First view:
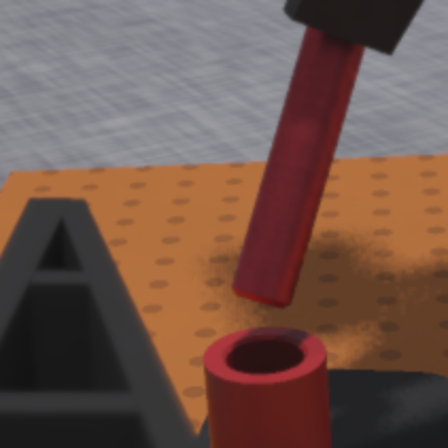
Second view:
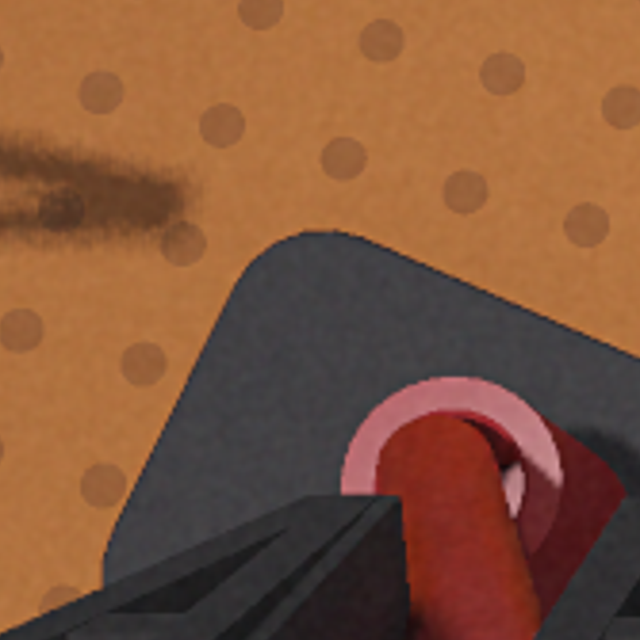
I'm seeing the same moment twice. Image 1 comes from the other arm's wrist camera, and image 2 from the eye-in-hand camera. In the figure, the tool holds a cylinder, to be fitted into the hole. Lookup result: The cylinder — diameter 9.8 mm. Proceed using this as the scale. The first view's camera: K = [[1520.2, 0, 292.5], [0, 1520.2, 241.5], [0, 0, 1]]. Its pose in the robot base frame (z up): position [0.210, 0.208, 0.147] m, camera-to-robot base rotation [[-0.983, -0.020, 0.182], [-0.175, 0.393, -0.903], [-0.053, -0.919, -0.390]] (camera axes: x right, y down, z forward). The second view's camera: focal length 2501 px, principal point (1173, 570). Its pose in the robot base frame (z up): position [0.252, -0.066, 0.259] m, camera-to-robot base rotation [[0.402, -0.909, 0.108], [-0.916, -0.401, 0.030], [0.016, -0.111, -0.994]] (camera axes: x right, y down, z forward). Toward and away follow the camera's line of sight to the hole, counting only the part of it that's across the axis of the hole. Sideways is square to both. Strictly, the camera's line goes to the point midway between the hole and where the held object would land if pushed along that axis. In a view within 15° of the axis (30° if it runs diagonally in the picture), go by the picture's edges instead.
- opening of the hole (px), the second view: (451, 483)
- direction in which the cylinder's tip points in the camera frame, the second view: [-0.32, -0.31, 0.89]
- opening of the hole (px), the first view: (264, 354)
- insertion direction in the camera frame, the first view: [0.05, 0.92, 0.39]
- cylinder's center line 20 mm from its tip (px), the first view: (295, 177)
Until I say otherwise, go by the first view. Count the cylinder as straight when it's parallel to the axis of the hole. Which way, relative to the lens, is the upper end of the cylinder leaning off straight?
Away from the lens
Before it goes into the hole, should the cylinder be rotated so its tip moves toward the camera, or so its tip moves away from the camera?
It should be rotated so its tip moves away from the camera.
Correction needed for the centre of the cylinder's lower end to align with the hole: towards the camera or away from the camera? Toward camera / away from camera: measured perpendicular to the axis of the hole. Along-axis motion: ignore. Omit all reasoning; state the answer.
towards
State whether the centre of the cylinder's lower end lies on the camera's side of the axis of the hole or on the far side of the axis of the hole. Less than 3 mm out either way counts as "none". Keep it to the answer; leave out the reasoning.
none
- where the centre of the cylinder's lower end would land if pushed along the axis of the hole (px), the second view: (462, 482)
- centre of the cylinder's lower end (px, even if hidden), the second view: (435, 467)
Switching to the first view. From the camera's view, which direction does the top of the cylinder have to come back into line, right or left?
Left
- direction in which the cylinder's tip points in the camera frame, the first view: [-0.28, 0.96, -0.03]
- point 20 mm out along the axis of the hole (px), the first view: (256, 236)
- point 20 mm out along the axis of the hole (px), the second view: (384, 447)
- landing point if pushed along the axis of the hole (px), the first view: (262, 351)
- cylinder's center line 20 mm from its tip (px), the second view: (451, 537)
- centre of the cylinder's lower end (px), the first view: (259, 302)
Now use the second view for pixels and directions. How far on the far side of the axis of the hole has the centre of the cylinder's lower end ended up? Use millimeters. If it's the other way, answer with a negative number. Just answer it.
-0.8
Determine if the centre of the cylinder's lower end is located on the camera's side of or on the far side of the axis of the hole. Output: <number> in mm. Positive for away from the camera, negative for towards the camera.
-0.8
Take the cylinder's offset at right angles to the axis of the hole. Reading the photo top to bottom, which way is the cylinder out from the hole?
Toward the top
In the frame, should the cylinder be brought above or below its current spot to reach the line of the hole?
Below
